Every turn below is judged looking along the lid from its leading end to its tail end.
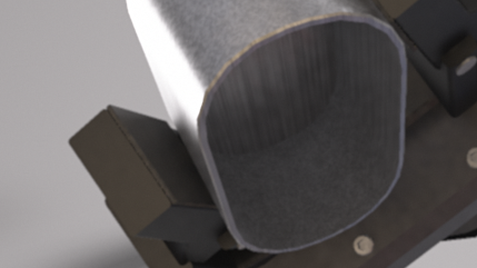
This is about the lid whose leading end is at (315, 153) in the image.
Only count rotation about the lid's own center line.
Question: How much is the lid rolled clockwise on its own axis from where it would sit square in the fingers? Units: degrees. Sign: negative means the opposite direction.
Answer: 30
